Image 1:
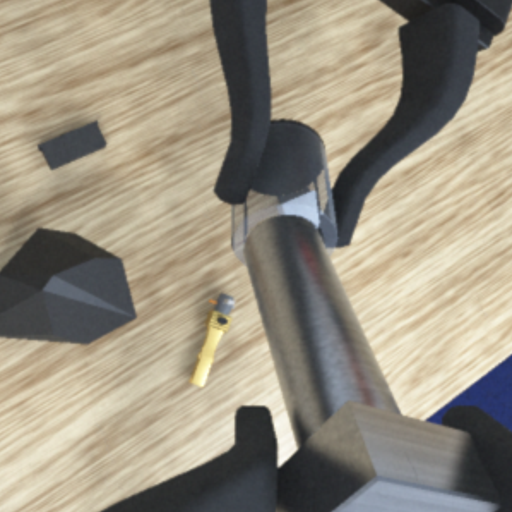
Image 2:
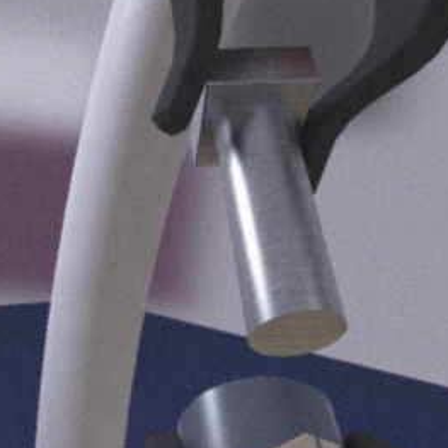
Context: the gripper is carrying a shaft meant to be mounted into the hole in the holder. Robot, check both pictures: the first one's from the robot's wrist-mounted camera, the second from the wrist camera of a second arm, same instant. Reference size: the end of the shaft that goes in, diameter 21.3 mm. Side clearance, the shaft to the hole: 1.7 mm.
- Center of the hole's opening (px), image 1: (284, 243)
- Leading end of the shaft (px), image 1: (281, 247)
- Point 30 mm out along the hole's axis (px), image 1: (289, 323)
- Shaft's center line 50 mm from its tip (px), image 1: (334, 392)
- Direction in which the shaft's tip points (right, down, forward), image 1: [-0.14, -0.68, 0.72]
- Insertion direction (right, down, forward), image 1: [0.02, -0.81, 0.58]
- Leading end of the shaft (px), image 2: (297, 334)
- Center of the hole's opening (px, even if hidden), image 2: (253, 423)
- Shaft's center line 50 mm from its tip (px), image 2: (261, 169)
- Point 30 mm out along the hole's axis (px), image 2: (235, 324)
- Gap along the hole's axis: 15.4 mm
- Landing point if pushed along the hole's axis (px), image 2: (313, 390)
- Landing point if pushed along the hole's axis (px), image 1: (279, 207)

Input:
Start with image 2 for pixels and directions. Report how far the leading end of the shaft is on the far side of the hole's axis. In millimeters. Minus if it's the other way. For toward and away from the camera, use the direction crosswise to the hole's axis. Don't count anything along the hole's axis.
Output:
-7.9

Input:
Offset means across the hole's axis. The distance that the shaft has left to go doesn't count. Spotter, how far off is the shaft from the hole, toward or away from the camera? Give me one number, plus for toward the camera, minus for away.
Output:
+7.9 mm

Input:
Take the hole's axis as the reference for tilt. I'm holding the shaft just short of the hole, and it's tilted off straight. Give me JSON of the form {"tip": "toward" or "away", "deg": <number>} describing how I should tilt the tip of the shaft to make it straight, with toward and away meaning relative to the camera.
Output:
{"tip": "toward", "deg": 14}

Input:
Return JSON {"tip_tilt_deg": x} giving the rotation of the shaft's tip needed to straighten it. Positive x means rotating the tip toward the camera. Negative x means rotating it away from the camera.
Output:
{"tip_tilt_deg": 14}

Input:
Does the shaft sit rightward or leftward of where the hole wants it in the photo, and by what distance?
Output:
Rightward, 13.2 mm

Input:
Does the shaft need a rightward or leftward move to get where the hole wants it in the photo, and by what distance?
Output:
Leftward, 13.2 mm

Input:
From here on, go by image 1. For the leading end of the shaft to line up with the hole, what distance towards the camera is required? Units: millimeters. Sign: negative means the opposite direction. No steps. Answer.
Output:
-15.4

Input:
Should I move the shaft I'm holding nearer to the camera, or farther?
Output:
I should move it farther.
